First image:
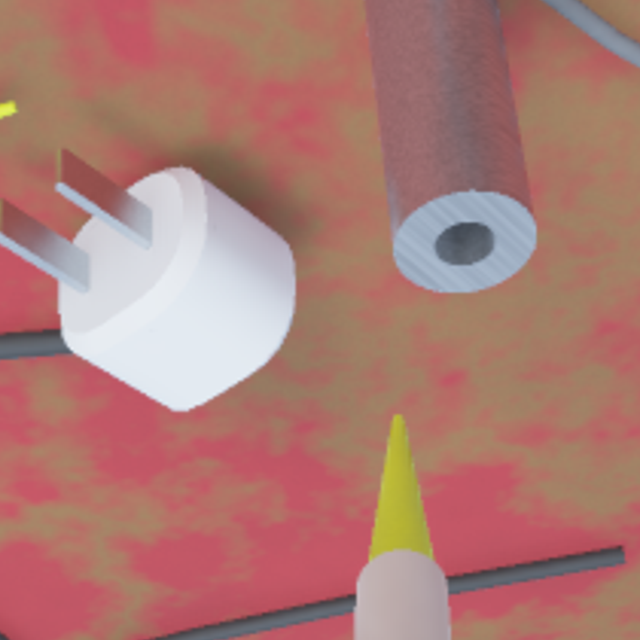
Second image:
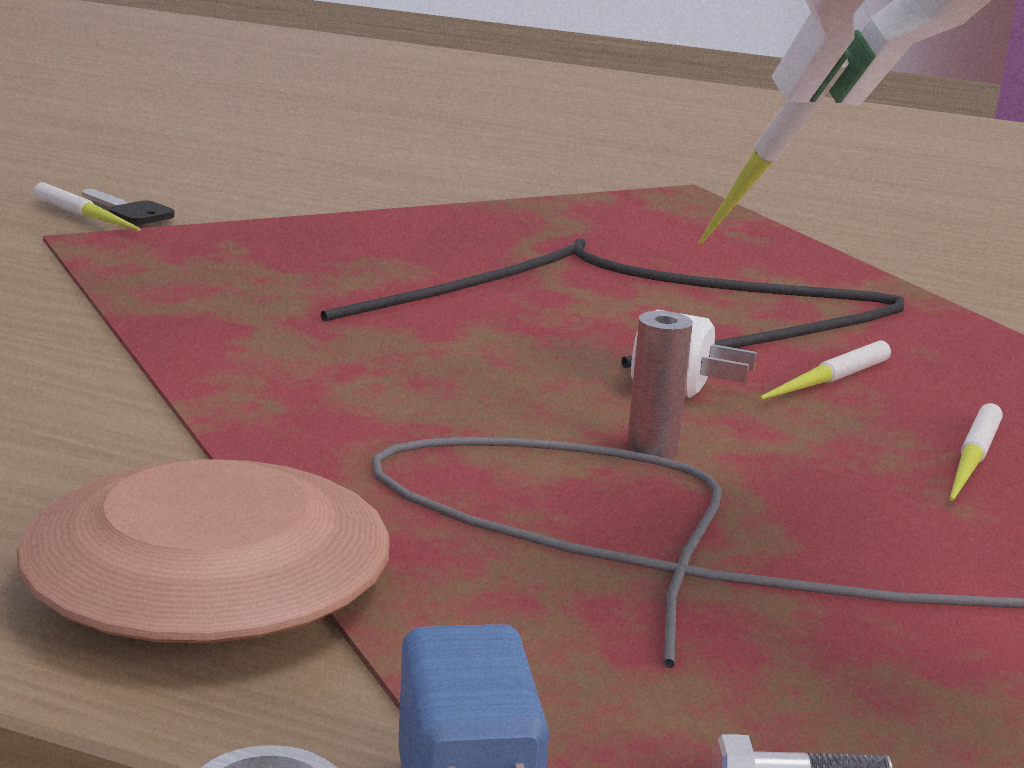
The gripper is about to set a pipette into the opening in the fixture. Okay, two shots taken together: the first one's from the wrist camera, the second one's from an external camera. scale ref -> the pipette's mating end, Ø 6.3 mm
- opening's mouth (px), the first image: (465, 244)
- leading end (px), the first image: (398, 420)
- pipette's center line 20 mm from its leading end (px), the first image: (400, 498)
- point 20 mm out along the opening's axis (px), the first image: (486, 389)
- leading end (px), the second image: (700, 242)
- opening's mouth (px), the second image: (665, 319)
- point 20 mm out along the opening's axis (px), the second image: (672, 256)
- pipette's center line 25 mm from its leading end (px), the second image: (742, 184)
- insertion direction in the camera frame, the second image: [-0.06, 0.92, 0.38]
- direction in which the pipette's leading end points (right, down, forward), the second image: [-0.40, 0.59, 0.70]
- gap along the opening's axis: 23.4 mm
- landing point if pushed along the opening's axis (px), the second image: (692, 316)
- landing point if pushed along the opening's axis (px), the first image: (378, 248)
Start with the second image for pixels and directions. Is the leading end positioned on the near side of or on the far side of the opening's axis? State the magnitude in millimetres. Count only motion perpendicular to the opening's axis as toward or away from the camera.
far side, 5.9 mm
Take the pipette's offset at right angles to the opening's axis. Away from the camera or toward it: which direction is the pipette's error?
Away from the camera.
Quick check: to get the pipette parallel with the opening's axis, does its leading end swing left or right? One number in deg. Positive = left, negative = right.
-24
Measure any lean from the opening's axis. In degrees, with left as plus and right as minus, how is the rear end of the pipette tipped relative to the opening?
-24°
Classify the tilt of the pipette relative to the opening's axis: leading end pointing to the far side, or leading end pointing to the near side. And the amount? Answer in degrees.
far side, 24°
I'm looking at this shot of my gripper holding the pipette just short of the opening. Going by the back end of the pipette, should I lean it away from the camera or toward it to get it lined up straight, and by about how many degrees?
Away from the camera, 24°
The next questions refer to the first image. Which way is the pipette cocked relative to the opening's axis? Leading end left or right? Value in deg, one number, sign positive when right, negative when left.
1
